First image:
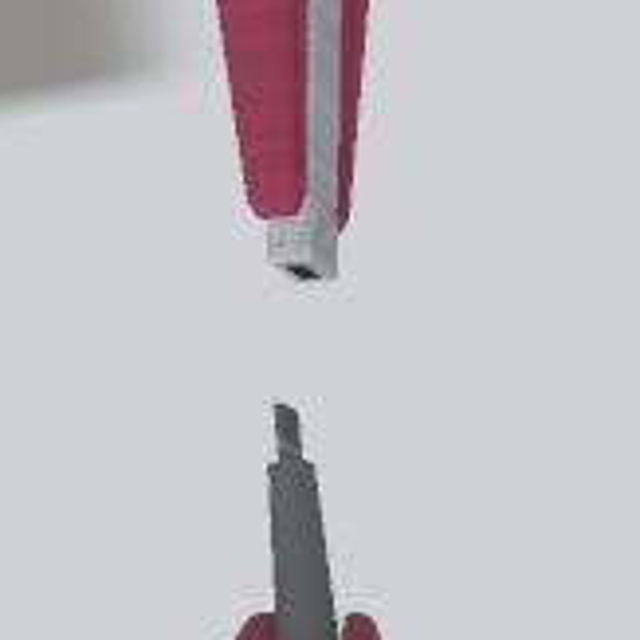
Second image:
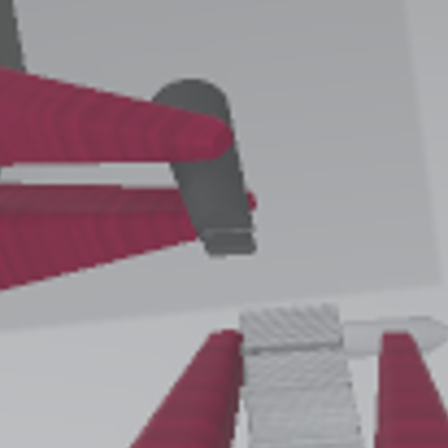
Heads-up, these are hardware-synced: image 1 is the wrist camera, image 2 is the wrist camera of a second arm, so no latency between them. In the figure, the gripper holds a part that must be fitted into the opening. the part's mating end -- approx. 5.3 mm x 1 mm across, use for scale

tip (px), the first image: (286, 408)
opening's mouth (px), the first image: (302, 271)
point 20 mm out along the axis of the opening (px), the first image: (301, 455)
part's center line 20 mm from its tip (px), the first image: (304, 599)
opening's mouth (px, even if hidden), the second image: (288, 327)
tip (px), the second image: (231, 251)
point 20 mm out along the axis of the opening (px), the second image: (274, 229)
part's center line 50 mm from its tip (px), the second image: (191, 115)
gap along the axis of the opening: 15.7 mm
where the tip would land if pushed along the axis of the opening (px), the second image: (238, 330)
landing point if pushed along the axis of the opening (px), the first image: (287, 260)

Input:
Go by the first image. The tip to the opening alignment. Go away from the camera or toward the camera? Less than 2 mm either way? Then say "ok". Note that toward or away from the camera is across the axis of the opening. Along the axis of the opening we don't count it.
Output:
away

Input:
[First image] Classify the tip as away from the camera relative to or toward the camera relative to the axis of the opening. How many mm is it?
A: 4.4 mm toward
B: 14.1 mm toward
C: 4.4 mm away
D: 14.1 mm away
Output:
A

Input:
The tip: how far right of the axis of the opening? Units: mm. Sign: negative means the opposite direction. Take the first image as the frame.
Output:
-1.6

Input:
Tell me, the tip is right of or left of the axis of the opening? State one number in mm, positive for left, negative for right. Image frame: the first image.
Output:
1.6

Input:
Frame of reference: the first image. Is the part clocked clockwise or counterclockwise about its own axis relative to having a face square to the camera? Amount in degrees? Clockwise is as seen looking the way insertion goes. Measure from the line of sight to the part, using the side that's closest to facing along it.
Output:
Unclear from this view: probably between 0 deg and 36 deg counterclockwise. I'd look again from closer, or from another side.

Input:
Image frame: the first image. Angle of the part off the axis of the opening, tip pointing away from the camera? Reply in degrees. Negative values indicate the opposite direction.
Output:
6

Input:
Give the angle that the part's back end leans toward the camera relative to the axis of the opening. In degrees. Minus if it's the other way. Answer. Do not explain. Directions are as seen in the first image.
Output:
6

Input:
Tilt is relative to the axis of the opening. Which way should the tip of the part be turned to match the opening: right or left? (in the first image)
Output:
Right

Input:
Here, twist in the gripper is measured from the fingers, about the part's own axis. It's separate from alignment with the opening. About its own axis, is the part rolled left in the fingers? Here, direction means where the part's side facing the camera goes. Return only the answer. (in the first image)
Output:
yes
